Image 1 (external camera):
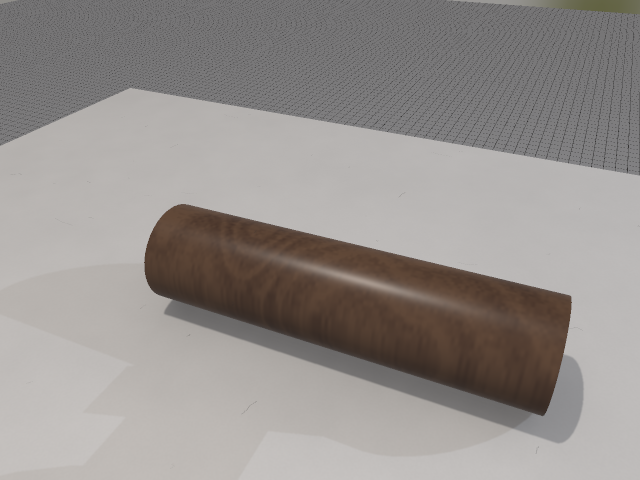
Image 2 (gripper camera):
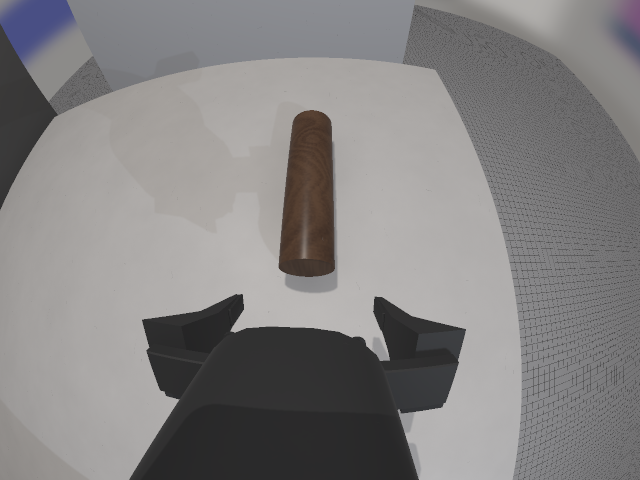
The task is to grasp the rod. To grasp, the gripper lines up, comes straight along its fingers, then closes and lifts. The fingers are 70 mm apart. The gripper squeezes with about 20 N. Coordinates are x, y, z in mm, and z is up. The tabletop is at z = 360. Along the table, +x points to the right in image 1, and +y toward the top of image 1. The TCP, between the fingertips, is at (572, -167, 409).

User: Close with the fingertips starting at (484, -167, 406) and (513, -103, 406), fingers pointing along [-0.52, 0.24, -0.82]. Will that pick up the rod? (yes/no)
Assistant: no
